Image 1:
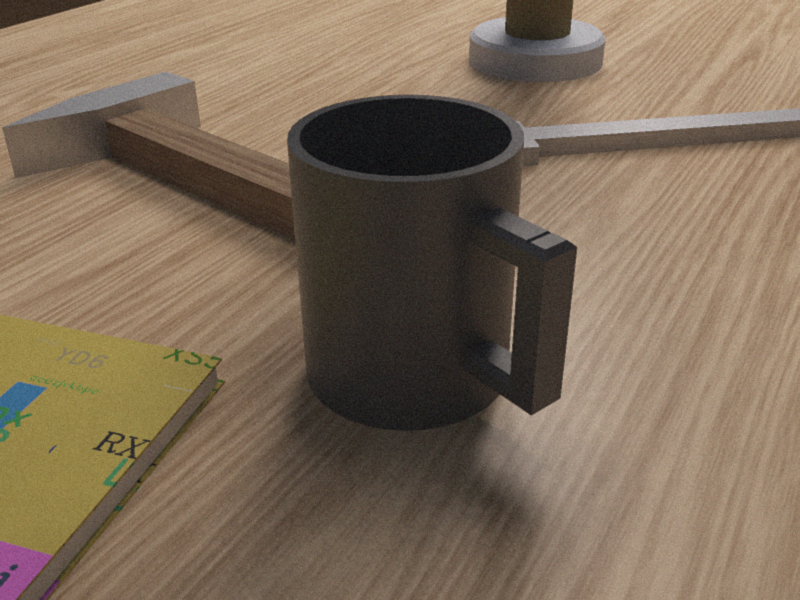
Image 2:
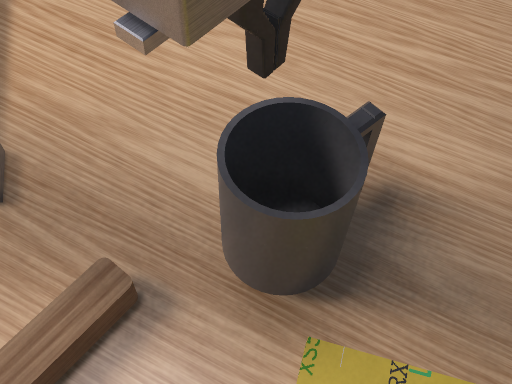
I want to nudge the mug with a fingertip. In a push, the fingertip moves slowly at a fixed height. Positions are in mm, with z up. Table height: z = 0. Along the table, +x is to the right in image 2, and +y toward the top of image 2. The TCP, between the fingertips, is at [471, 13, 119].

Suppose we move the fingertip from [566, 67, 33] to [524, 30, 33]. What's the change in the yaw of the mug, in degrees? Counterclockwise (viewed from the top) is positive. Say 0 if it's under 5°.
0
